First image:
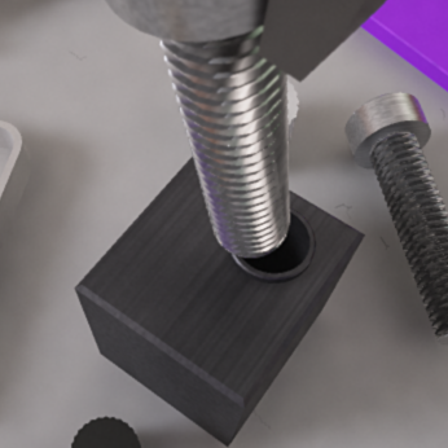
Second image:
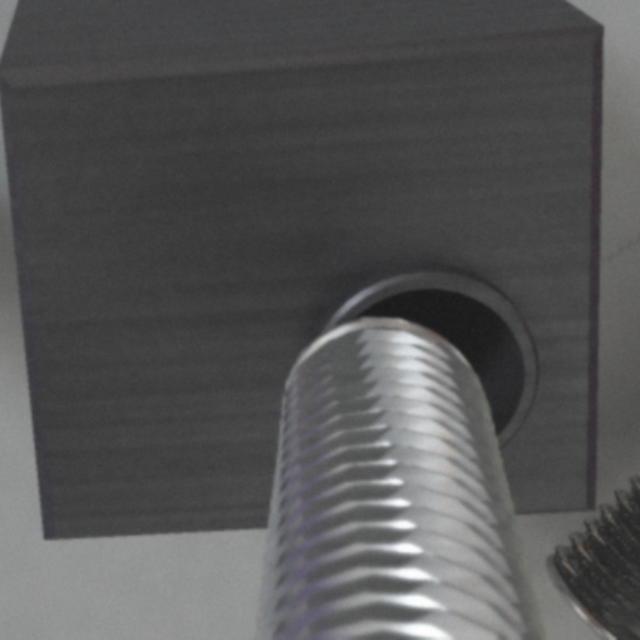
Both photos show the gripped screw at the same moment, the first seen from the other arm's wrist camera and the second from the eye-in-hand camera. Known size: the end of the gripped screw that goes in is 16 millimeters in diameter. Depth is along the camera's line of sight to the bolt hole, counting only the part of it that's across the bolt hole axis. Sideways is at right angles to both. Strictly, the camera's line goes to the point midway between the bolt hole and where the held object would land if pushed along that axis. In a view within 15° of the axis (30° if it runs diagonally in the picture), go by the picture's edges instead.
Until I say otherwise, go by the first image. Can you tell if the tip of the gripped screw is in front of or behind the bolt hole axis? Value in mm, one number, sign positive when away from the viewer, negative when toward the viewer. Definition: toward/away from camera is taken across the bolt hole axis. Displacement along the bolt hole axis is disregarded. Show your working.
The first image: leading end at [251, 224], bolt hole at [272, 239]
The second image: leading end at [383, 408], bolt hole at [424, 380]
Let g be the gap along the axis, d the offset away from the first image's camera, and s the offset to the right in the first image
s ≈ -5.2 mm
In the first image it looks 1.8 mm out along the axis: 0.5 g + 0.86 d + 0.03 s = 1.8
In the second image it looks -3.9 mm across the axis (right is positive): 1.0 d = -3.9
Solving: g = 10.6 mm, d = -3.9 mm
Answer: -3.9

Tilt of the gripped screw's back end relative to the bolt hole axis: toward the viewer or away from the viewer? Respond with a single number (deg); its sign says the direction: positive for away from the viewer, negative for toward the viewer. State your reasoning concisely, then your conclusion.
Leading end at [251, 224]
50 mm back along its center line: [225, 55]
If it were straight, that would be at [291, 31]
The difference has a component of 31.1 px toward the viewer
At about 5.68 px/mm, that's 31.1 / 5.68 = 5.5 mm
Its back end leans asin(5.5 / 50) = 6° that way, so its leading end points away from the viewer
Answer: -6

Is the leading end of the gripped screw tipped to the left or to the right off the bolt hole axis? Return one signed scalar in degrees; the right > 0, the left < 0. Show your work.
Leading end at [251, 224]
50 mm back along its center line: [225, 55]
If it were straight, that would be at [291, 31]
The difference has a component of 57.6 px to the left
At about 7.61 px/mm, that's 57.6 / 7.61 = 7.6 mm
Its back end leans asin(7.6 / 50) = 9° that way, so its leading end points to the right
Answer: 9
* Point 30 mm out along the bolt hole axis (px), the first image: [295, 158]
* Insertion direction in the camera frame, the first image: [-0.01, 0.42, 0.91]
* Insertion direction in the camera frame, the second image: [0.03, -0.26, 0.97]
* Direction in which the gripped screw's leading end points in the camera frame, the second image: [0.20, -0.17, 0.97]
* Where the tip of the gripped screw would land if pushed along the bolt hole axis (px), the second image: [360, 347]
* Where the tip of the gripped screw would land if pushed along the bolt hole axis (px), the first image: [246, 248]

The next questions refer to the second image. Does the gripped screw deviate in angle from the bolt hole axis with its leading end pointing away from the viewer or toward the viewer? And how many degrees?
Away, 9°

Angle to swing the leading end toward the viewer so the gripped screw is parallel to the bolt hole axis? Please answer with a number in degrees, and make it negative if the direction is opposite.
9
